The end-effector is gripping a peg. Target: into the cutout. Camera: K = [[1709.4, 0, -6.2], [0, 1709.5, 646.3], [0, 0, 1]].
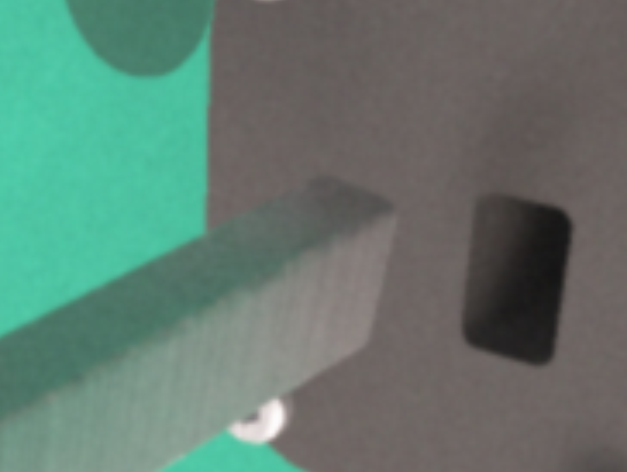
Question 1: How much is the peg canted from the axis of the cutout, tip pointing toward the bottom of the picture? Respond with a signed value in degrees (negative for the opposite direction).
0
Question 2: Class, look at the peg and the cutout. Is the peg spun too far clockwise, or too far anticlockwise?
clockwise
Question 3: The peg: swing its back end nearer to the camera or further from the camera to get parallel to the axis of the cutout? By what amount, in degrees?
0 degrees
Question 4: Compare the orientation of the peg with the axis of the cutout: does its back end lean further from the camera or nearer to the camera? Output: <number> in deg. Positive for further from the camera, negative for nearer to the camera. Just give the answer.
0
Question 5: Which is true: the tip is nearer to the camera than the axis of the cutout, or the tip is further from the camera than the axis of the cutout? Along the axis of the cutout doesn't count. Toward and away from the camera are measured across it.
Further
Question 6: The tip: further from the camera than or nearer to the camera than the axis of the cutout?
Further
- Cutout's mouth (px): (514, 280)
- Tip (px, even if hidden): (347, 258)
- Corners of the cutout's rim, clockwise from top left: (476, 188), (575, 210), (552, 371), (458, 344)
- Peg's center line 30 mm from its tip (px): (37, 431)
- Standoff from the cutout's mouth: 9.8 mm
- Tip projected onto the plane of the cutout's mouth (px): (429, 212)
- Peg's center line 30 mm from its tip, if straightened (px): (37, 431)
